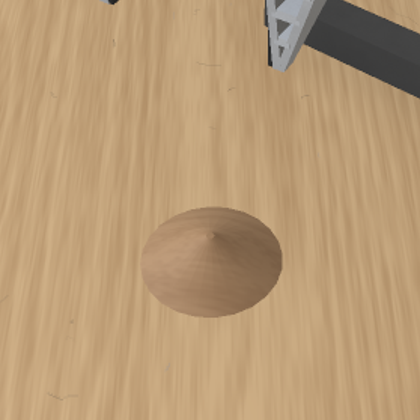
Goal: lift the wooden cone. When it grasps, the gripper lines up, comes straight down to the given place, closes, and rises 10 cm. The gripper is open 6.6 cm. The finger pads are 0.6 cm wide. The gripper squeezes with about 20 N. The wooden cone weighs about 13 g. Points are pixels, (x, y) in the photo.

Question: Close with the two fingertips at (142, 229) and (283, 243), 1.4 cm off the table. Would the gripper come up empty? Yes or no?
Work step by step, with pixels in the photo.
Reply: Way in: clear.
The fingers overlap it by 0.4 cm from their tips.
They meet a corner or a slope.
That's too steep for friction to hold.
Answer: Yes
